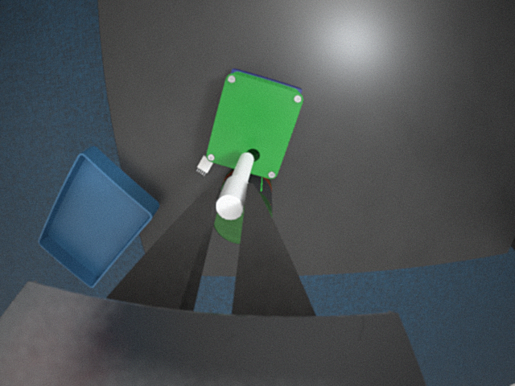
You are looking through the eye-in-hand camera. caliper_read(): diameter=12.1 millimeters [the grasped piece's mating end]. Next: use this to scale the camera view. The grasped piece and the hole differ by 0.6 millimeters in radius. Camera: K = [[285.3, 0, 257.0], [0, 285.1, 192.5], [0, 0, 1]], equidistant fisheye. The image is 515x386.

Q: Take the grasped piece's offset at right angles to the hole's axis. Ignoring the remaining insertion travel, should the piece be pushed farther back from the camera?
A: Yes.
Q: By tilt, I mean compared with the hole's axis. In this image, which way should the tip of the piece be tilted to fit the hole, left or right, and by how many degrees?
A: Left, 3 degrees
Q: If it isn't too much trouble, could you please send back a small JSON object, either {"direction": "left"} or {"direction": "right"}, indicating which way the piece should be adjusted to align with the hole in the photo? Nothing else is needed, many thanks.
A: {"direction": "right"}
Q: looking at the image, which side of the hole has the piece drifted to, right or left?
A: left
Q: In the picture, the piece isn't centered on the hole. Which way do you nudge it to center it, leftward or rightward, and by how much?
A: Rightward, 4.7 mm
